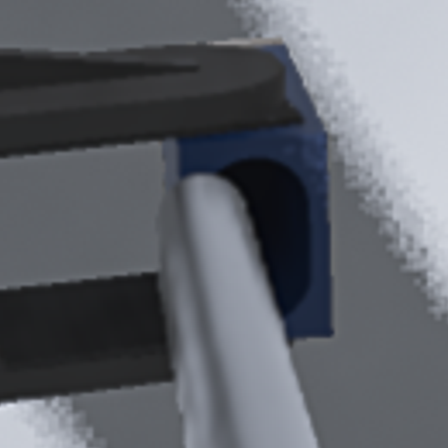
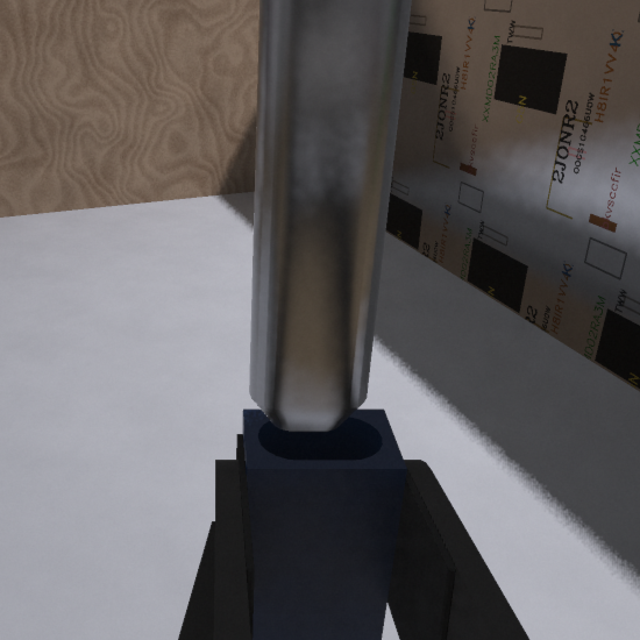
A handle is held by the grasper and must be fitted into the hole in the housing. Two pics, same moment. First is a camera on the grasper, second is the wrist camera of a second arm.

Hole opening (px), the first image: [256, 241]
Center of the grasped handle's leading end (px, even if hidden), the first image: [200, 238]
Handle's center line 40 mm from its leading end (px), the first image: [238, 407]
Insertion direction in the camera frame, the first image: [0.01, -0.35, 0.94]
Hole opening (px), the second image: [319, 437]
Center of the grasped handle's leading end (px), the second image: [305, 420]
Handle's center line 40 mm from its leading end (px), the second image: [329, 77]
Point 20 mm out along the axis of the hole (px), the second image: [331, 300]
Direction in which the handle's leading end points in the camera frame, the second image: [0.00, 0.89, 0.45]
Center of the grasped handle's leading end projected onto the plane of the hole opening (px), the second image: [302, 462]
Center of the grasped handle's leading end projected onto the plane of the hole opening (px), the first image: [195, 216]
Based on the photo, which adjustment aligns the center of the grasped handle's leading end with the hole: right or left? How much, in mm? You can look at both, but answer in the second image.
Right, 2 mm
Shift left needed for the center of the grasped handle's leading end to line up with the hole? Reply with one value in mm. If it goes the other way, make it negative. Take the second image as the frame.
-2
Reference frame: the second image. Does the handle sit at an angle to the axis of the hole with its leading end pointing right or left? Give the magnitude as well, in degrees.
0°
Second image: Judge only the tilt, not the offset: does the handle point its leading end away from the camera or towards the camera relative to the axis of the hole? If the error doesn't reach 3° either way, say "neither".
neither
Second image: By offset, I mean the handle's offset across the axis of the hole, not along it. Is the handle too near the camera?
Yes
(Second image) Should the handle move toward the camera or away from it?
away
